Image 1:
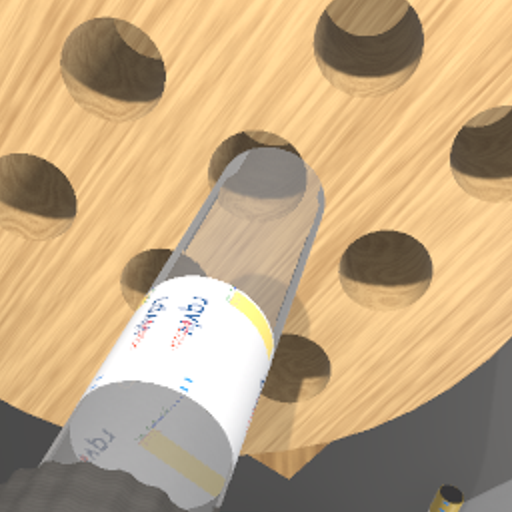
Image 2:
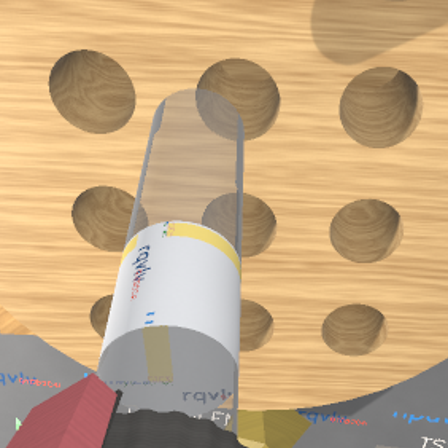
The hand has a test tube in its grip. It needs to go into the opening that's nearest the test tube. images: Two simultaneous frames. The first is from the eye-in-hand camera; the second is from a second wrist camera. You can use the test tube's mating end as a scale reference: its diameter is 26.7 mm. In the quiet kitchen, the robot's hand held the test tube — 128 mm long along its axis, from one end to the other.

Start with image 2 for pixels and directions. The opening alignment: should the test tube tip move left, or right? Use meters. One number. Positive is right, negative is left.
0.009
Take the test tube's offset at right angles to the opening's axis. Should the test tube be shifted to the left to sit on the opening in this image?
No
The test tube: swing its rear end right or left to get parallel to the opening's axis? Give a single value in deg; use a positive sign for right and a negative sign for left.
-5.0
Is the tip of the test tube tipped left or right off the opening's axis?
Left
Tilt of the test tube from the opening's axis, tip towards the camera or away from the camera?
Towards
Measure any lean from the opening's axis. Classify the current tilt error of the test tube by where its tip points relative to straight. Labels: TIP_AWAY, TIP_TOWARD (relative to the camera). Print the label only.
TIP_TOWARD
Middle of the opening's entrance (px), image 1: (257, 177)
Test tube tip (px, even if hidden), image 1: (272, 197)
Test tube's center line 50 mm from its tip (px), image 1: (222, 300)
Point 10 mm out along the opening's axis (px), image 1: (253, 193)
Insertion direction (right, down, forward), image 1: [0.07, -0.57, 0.82]
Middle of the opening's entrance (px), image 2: (238, 101)
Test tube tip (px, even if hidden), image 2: (198, 129)
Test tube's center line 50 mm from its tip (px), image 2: (186, 232)
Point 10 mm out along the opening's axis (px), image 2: (235, 113)
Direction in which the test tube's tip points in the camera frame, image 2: [-0.06, -0.68, 0.73]
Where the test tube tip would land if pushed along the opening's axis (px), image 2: (209, 97)
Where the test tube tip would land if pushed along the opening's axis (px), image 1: (280, 155)
